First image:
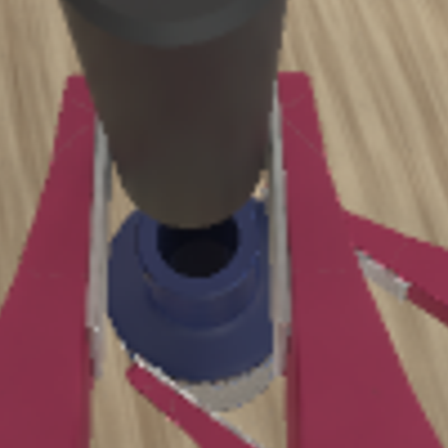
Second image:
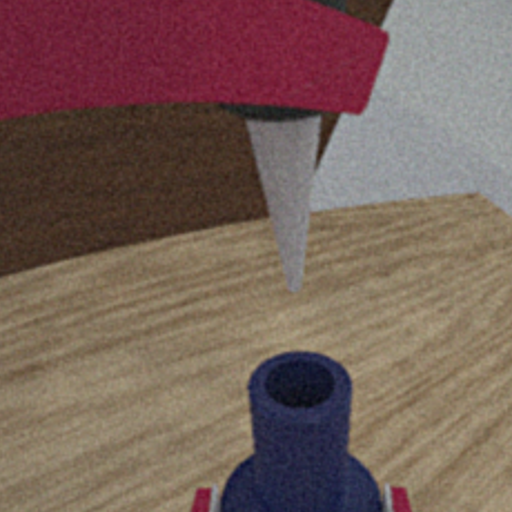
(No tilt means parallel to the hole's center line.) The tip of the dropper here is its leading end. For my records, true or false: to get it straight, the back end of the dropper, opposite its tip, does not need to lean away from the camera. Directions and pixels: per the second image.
False

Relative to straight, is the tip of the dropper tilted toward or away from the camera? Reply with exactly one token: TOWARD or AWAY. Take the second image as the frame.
AWAY
